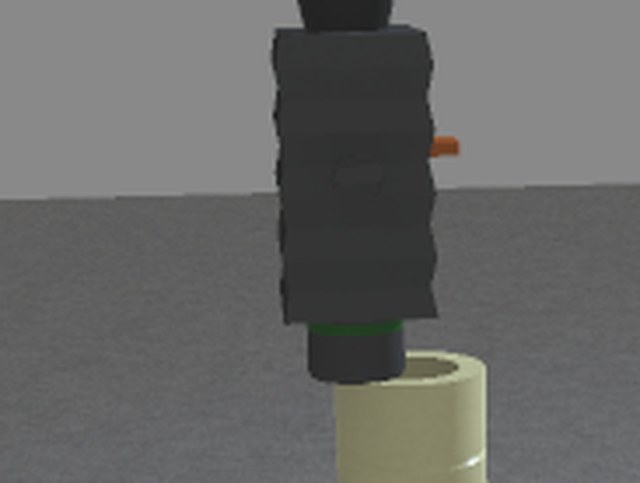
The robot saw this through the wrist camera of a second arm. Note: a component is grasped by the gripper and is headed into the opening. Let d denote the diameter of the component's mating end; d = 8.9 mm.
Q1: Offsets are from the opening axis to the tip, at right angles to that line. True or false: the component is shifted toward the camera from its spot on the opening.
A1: True

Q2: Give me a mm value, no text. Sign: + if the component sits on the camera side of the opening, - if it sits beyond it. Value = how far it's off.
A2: 9.0
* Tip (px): (357, 373)
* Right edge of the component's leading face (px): (402, 372)
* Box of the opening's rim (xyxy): [359, 356, 459, 379]
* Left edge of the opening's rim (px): (358, 369)
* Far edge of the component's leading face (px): (357, 363)
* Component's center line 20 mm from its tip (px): (350, 155)
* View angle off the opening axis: 76.9°
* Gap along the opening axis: 1.7 mm
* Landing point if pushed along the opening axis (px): (357, 391)
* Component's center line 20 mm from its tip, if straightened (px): (350, 155)
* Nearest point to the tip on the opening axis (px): (408, 350)
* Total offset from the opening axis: 10.3 mm
